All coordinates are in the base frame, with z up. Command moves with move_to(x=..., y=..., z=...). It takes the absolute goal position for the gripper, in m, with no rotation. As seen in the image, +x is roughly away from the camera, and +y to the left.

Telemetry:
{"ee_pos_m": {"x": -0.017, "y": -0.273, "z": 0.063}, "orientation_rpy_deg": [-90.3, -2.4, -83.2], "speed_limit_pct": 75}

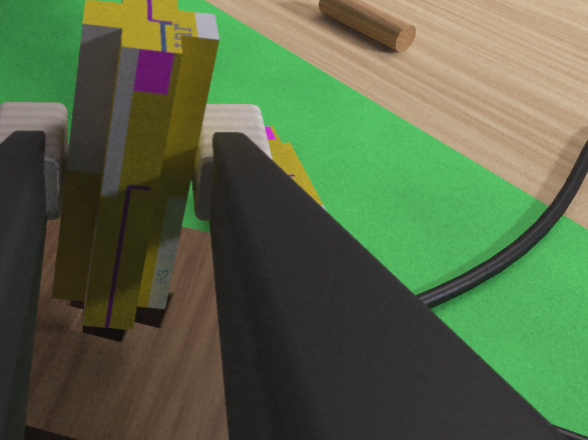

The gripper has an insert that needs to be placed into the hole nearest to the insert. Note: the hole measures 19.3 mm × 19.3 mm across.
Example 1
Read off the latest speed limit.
75%

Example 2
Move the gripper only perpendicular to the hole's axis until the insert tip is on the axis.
move_to(x=-0.009, y=-0.273, z=0.063)

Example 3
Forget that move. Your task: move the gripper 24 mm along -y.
move_to(x=-0.017, y=-0.297, z=0.063)
